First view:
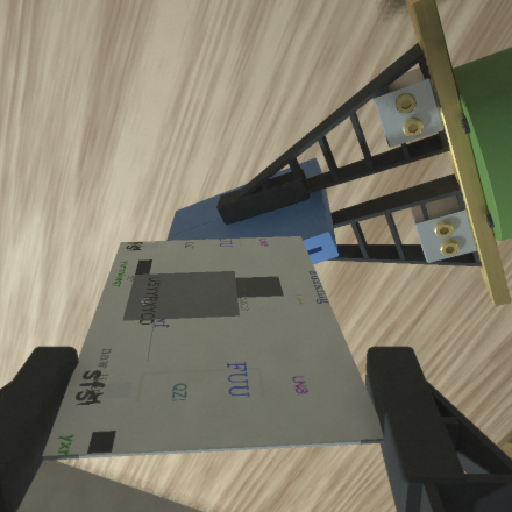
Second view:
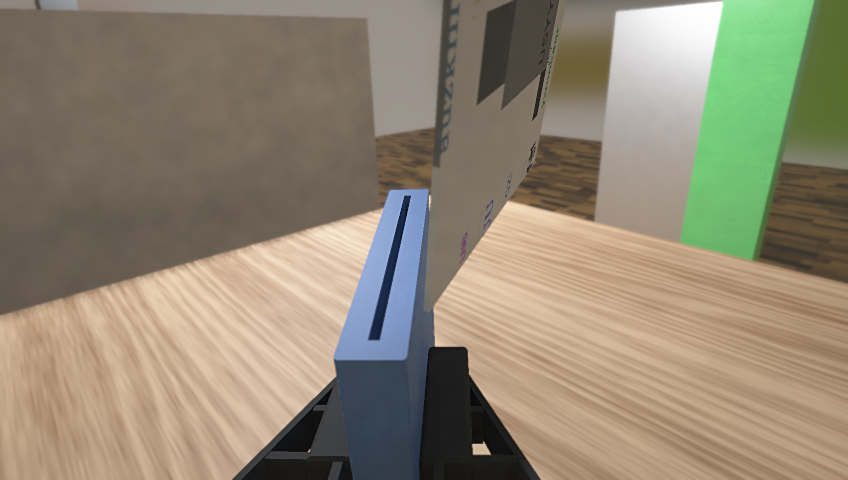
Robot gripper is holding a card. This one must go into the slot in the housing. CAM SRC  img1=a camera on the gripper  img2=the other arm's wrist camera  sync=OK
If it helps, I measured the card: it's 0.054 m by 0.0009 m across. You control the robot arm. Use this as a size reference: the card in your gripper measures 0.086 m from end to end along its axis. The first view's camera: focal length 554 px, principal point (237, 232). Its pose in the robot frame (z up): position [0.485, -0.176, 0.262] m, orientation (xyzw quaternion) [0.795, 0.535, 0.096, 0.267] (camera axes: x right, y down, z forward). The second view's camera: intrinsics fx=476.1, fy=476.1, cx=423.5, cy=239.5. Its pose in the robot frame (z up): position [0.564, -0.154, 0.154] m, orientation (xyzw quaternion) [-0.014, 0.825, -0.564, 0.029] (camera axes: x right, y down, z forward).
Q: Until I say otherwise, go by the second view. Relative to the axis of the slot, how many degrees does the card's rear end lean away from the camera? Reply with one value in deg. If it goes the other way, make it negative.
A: -10
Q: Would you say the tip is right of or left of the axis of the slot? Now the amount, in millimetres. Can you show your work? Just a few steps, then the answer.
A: Tip at (491, 221), slot at (395, 247)
Gap along the axis ≈ 4.4 mm
Pushed straight in, it lands at (491, 242)
Its miss has a component of 95.6 px right
Scale that way ≈ 5.38 px/mm
Offset = 95.6 / 5.38 = 17.8 mm
Final answer: 17.8 mm right
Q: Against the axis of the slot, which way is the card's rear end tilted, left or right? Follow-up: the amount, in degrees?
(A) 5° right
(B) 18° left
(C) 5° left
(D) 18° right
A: A
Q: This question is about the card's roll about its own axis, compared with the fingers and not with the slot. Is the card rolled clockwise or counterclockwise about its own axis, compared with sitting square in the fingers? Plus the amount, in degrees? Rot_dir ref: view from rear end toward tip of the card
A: 1° clockwise
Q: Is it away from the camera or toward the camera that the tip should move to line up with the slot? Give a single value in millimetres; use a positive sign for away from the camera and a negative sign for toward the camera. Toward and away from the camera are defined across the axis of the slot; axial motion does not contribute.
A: -1.0
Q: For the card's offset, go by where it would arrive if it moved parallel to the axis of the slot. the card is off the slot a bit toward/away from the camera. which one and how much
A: away, 1.0 mm
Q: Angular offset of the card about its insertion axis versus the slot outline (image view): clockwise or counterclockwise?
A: clockwise
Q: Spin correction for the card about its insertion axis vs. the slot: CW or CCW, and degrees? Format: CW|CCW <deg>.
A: CCW 23
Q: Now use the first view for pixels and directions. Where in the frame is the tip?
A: (211, 240)
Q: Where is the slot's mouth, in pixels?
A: (240, 275)
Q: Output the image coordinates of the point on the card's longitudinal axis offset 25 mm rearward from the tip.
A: (212, 277)
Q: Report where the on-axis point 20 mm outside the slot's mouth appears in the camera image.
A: (237, 315)
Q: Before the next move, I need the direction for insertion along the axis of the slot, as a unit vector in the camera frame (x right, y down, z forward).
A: [0.05, -0.51, 0.86]
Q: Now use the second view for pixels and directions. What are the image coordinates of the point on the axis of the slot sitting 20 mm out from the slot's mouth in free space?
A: (387, 141)
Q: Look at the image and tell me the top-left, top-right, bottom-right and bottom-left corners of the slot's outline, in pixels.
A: (404, 196), (411, 196), (380, 337), (368, 337)
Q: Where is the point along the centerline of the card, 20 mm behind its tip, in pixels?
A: (507, 115)
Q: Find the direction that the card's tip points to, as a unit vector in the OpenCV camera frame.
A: [-0.05, 0.81, 0.58]
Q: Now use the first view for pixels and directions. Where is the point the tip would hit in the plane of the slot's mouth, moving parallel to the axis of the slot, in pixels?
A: (212, 232)
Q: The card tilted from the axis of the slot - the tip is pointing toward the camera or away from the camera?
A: away
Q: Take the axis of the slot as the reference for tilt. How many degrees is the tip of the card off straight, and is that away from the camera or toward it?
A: 10°, away from the camera
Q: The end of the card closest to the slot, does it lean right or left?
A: It leans left.
